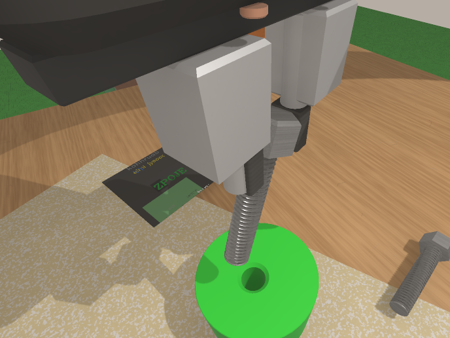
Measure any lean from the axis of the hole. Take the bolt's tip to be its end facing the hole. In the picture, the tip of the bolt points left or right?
left

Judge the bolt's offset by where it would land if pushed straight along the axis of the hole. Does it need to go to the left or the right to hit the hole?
right

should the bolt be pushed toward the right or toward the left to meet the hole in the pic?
toward the right

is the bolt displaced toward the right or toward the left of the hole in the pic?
toward the left

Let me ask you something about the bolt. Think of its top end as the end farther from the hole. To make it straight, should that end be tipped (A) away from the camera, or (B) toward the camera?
B

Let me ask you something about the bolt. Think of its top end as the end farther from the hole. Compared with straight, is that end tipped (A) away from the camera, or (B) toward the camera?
A
